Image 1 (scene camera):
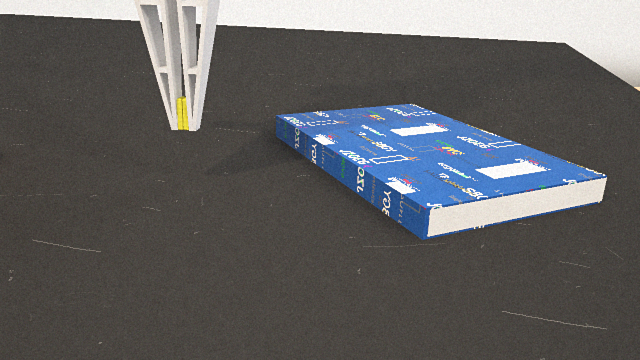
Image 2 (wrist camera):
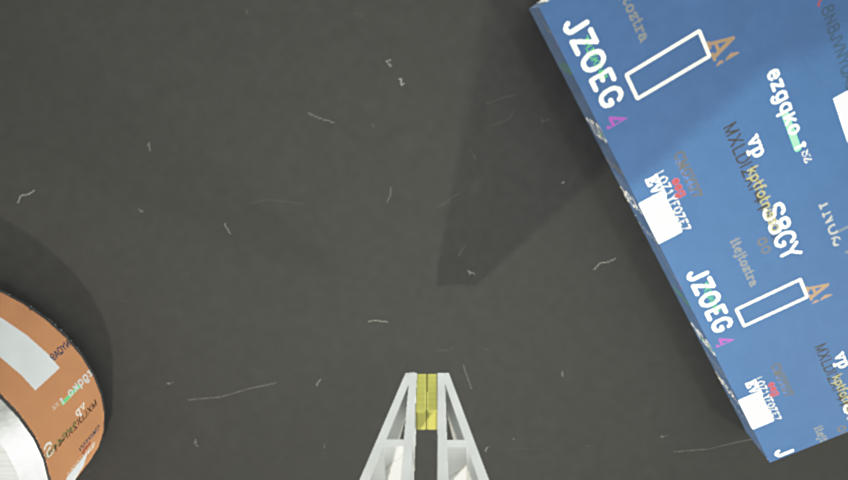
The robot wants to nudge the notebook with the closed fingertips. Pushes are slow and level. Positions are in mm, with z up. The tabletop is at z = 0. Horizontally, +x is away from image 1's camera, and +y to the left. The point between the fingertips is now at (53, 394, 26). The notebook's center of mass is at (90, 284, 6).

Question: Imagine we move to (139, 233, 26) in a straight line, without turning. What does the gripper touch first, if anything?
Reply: Nothing
